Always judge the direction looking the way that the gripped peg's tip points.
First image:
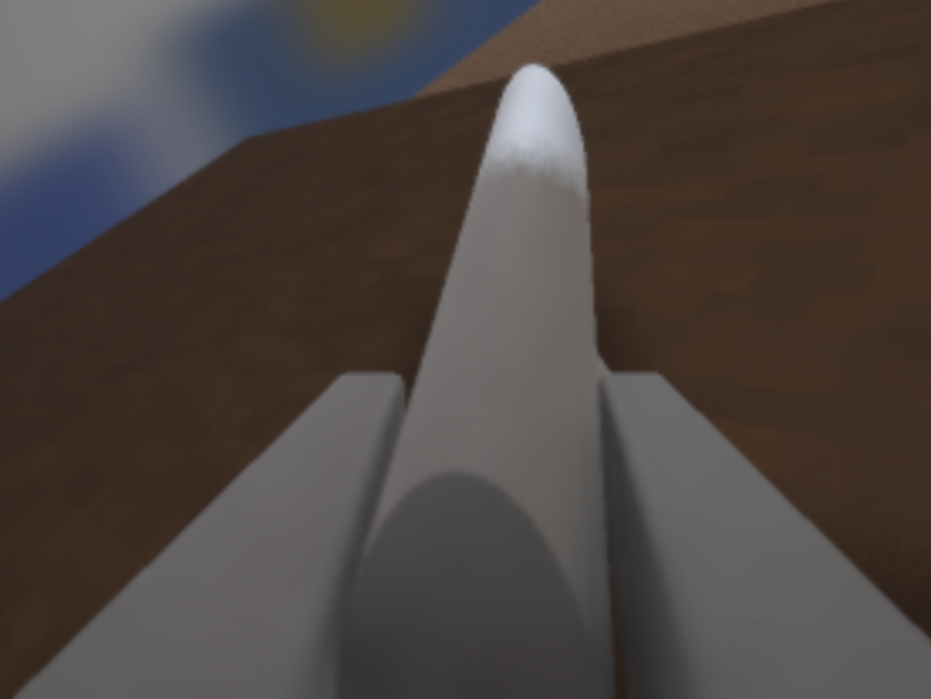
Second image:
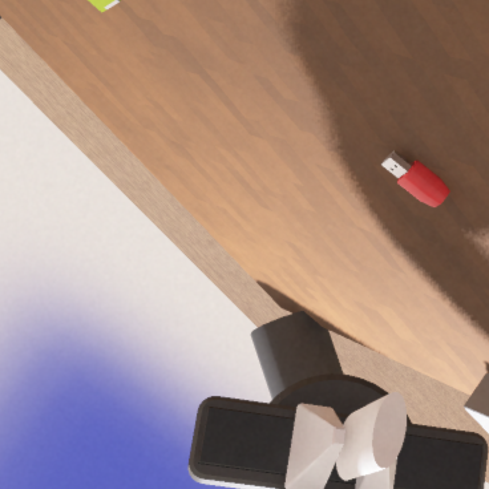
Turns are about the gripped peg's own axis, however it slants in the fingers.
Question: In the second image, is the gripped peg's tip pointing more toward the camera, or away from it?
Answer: Toward
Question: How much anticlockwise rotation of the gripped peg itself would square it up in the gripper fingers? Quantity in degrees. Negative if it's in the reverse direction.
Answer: -3
